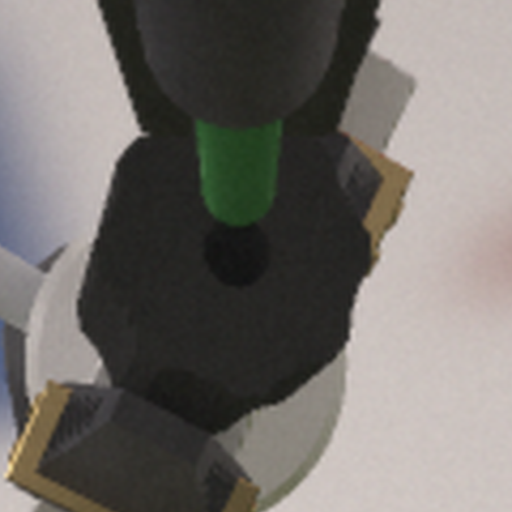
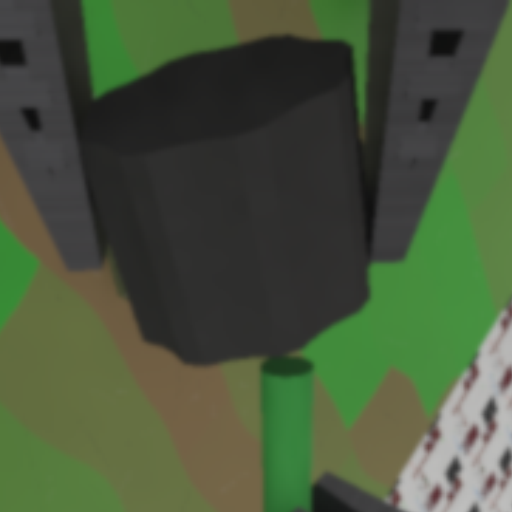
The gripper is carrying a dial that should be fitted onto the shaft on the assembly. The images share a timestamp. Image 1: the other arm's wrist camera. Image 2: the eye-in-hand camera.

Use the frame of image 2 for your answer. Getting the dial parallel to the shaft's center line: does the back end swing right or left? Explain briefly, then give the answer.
Leading end at (255, 298)
20 mm back along its center line: (219, 127)
If it were straight, that would be at (250, 115)
The difference has a component of 31.0 px left
At about 8.69 px/mm, that's 31.0 / 8.69 = 3.6 mm
Its back end leans asin(3.6 / 20) = 10° that way, so its leading end points right
Answer: Right
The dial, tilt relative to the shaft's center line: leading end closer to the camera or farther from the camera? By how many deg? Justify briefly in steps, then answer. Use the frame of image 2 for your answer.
If it were straight, the dial would be seen about 73° from end-on
It's seen about 64° from end-on
Its back end leans 73 - 64 = 9° closer to the camera, so its leading end points farther from the camera
Answer: Farther, 9°
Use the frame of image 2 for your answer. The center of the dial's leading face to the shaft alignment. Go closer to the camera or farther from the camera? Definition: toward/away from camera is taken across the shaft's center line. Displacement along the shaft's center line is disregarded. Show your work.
Image 2: leading end at (255, 298), shaft at (286, 366)
Image 1: leading end at (237, 251), shaft at (238, 187)
Let g be the gap along the axis, d the offset away from image 2's camera, and s the offset to the right in image 2
s ≈ -4.1 mm
In image 2 it looks 8.4 mm out along the axis: 0.93 g + 0.37 d + 0.01 s = 8.4
In image 1 it looks -0.2 mm across the axis (right is positive): 0.91 d + 0.41 s = -0.2
Solving: g = 8.4 mm, d = 1.6 mm
Answer: Closer
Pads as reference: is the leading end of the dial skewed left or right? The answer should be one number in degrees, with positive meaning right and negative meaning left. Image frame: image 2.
11
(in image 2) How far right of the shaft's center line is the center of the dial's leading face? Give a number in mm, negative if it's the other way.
-4.1
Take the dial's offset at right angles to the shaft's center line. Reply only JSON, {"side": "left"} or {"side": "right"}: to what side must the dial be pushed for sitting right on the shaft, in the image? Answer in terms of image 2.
{"side": "right"}
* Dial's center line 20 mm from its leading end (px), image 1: (204, 303)
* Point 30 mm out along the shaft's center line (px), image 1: (238, 254)
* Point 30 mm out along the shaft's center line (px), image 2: (286, 100)
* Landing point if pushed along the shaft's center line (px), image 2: (257, 362)
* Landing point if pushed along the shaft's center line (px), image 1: (237, 232)
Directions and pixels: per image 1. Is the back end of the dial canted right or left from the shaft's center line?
Left
